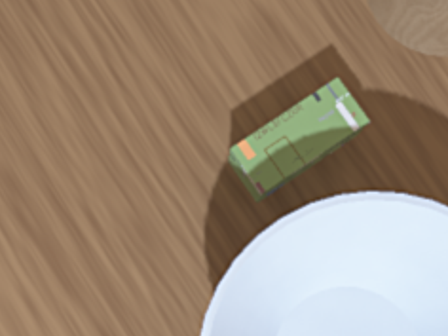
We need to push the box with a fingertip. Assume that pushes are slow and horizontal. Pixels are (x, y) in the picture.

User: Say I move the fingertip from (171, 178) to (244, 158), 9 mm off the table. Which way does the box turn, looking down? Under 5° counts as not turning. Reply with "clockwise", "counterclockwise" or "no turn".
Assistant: no turn
